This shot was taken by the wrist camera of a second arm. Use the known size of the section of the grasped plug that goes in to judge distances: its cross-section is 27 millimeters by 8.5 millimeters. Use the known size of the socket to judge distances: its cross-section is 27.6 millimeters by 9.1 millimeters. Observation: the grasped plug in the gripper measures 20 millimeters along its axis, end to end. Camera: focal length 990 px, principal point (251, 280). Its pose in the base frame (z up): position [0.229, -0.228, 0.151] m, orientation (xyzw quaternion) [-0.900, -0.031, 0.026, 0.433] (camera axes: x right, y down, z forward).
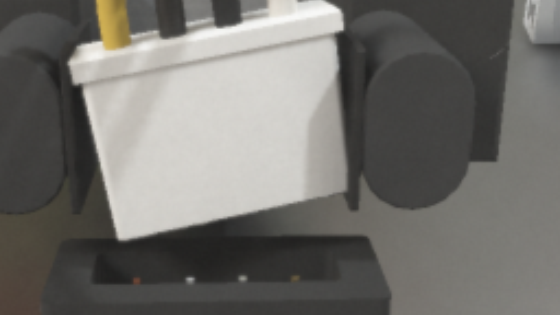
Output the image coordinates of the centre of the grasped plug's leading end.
(232, 204)

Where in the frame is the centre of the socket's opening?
(216, 266)

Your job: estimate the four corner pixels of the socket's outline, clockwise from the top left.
(97, 253), (333, 249), (343, 280), (88, 284)

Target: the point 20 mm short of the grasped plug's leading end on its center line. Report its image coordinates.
(201, 30)

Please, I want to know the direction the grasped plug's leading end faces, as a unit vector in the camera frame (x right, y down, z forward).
[0.15, 0.89, 0.43]

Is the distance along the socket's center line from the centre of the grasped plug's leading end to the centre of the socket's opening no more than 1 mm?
No

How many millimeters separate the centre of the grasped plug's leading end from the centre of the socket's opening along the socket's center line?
5.8 mm

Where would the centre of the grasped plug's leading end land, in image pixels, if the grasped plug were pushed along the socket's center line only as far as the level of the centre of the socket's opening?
(232, 250)

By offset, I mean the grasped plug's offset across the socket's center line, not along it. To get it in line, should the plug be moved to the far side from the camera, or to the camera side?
To the camera side, 4.6 mm.

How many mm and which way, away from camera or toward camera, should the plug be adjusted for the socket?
4.6 mm toward the camera.

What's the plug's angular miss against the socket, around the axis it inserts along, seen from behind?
9 degrees counterclockwise

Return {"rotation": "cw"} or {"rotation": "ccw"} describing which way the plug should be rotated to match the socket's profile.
{"rotation": "cw"}

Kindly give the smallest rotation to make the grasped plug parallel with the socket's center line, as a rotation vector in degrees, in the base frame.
[-3, 8, -2]

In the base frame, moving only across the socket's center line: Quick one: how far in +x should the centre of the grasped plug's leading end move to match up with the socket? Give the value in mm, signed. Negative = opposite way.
-1.4

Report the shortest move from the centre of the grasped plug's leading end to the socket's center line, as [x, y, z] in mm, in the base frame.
[-1.4, -4.6, 1.2]

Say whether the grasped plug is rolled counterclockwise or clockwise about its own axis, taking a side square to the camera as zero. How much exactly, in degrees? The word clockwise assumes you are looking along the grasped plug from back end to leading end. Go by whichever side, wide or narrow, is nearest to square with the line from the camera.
Counterclockwise, 6°

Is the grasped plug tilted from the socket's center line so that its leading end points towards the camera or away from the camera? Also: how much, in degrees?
Away, 2°

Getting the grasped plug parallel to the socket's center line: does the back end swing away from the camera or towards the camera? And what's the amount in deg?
Away, 2°

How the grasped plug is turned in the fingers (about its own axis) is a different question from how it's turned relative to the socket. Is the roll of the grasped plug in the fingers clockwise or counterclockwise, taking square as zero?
Counterclockwise

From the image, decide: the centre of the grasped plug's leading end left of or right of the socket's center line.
Right

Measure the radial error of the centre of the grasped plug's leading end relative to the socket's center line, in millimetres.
5.0 mm
